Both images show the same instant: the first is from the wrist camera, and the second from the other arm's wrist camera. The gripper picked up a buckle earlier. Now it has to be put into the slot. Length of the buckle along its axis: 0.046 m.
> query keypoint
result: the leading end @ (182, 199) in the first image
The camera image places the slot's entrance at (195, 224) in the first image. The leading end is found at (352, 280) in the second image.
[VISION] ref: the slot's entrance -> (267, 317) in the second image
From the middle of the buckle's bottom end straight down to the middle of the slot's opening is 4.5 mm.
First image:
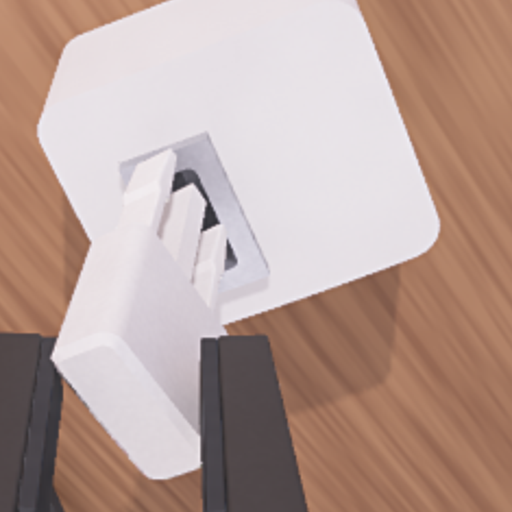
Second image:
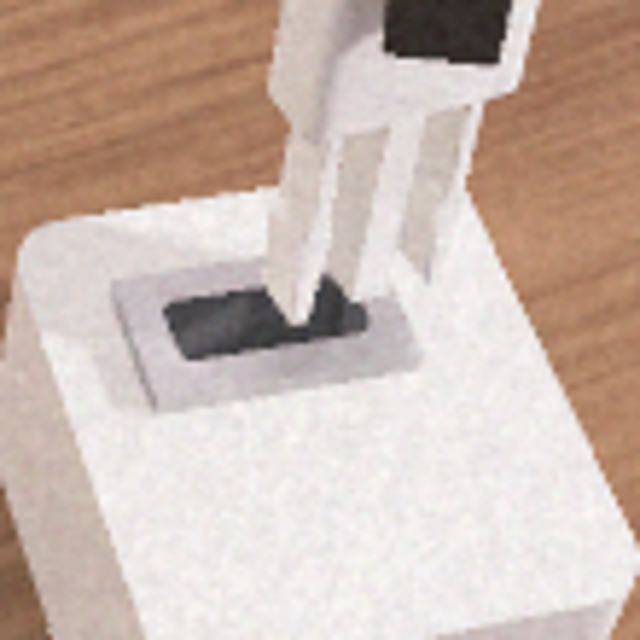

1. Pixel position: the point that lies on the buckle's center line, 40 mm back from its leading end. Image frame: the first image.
(140, 379)
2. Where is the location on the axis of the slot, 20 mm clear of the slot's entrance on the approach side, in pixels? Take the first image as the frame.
(194, 299)
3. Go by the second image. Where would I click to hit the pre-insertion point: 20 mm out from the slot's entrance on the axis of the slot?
(304, 171)
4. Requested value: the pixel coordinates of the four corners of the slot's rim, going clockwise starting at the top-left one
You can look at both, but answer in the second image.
(159, 303), (349, 272), (375, 330), (182, 363)
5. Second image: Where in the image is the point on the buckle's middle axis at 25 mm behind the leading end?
(396, 71)
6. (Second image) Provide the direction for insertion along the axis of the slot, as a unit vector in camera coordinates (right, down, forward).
[-0.12, 0.67, 0.74]
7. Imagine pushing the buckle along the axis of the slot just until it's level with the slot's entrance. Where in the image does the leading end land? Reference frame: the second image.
(343, 312)
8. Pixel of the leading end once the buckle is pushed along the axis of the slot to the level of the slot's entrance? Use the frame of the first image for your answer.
(183, 184)
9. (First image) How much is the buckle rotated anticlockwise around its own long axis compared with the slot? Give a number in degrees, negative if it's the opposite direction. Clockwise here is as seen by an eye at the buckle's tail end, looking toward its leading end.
+8.8
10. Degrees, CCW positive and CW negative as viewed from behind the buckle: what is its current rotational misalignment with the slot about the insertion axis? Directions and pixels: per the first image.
8.8°
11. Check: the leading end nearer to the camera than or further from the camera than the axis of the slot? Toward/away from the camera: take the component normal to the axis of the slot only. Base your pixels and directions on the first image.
Nearer
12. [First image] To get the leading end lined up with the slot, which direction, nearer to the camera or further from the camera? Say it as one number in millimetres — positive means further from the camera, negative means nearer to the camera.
+6.8
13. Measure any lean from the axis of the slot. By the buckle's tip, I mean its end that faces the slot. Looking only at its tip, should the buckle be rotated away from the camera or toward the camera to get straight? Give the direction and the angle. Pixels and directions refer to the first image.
Away from the camera, 2.1°
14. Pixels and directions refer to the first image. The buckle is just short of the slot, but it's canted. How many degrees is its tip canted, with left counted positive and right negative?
-5.5°
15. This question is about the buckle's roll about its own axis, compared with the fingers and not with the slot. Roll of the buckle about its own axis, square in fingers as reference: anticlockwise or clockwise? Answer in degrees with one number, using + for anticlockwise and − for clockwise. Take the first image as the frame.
+31.9
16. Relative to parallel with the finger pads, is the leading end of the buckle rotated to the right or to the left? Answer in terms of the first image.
Right
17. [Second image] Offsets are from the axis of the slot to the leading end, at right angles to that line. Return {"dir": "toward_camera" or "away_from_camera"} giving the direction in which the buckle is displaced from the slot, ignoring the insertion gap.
{"dir": "away_from_camera"}
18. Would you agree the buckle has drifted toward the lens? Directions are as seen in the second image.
No
